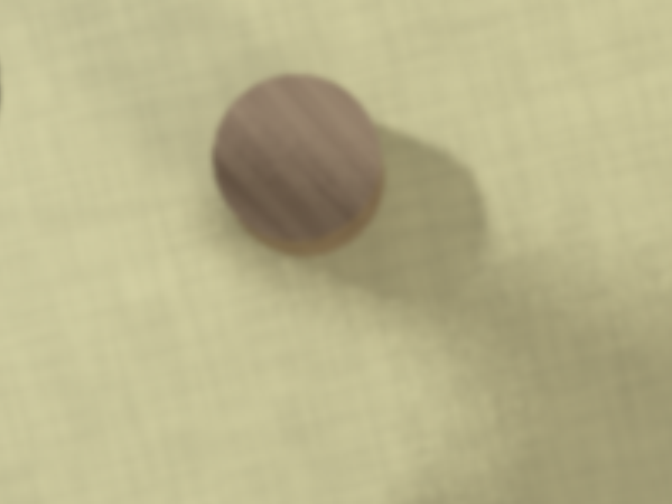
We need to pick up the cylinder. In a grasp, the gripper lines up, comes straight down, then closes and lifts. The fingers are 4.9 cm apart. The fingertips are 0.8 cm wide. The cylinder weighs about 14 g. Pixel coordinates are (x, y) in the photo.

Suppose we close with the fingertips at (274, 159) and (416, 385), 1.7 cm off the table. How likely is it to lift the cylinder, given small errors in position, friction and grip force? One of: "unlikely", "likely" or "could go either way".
unlikely
